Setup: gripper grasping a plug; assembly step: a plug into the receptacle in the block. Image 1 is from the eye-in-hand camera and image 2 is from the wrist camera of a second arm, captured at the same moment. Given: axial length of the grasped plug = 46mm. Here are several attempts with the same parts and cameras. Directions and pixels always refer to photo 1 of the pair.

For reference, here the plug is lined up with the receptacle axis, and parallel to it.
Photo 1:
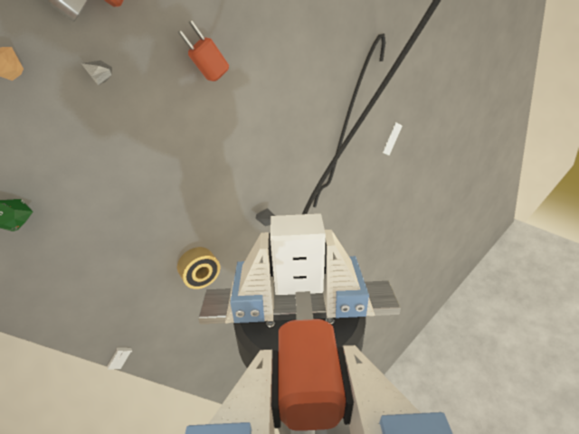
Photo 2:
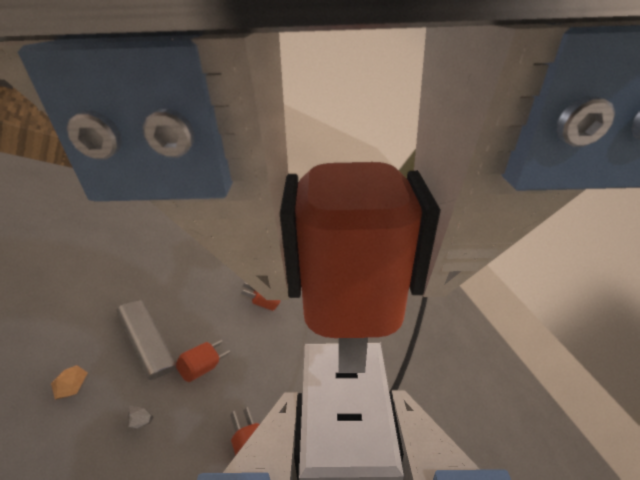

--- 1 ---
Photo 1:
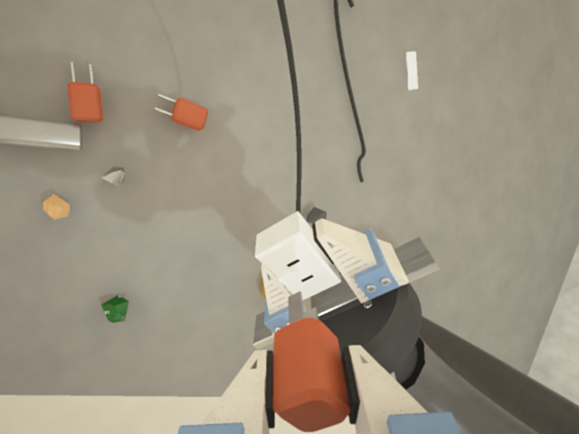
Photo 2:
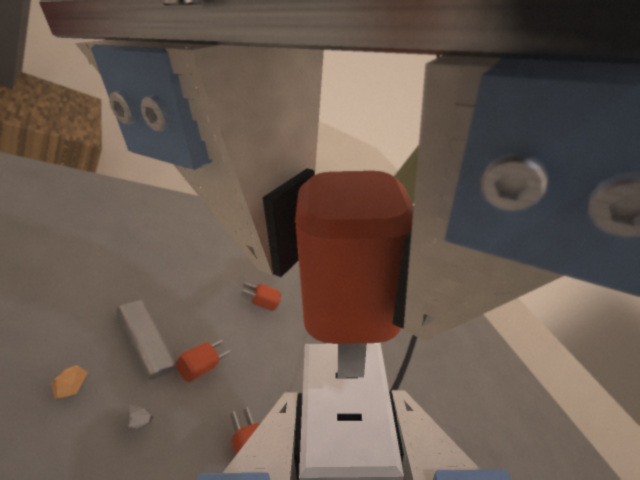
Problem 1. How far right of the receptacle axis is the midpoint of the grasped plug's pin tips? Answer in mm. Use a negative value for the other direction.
-0.2
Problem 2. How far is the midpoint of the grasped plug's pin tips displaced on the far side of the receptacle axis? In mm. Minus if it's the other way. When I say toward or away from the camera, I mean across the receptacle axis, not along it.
0.1
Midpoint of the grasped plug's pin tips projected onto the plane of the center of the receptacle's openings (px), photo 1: (300, 271)

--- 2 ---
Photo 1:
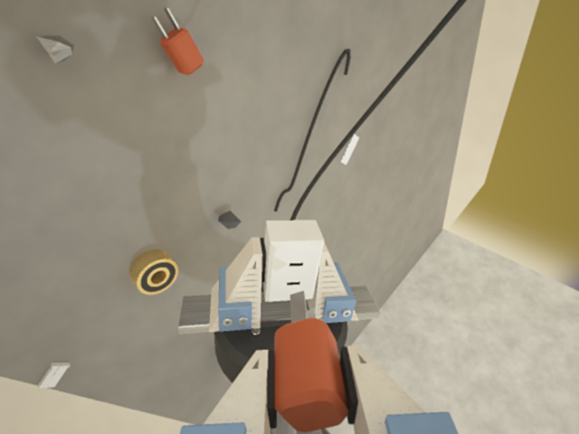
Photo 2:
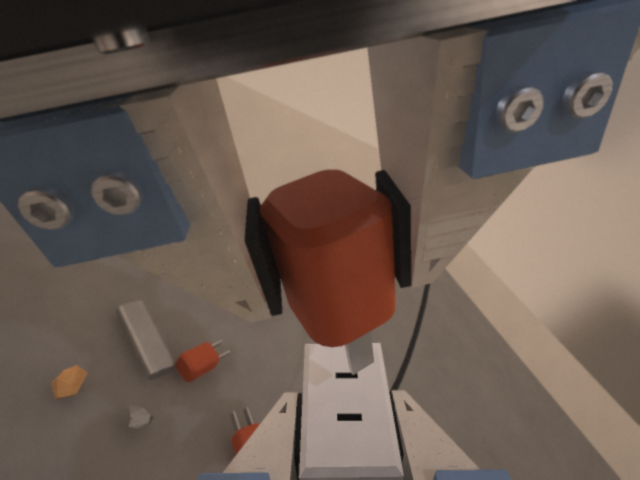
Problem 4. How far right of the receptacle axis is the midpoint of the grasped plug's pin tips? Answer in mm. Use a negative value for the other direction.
0.4
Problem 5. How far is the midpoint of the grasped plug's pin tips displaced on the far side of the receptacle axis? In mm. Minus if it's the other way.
-1.6
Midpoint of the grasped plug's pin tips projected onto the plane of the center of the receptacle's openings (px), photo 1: (294, 271)

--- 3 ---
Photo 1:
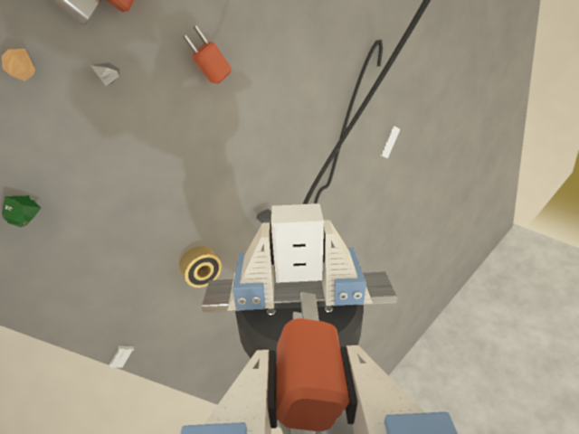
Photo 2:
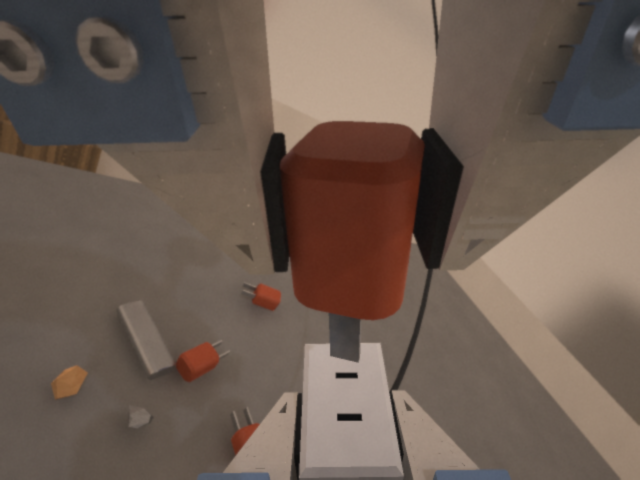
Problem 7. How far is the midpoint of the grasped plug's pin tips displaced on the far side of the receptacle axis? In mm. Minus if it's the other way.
2.7
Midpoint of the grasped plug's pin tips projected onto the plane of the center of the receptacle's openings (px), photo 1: (299, 259)
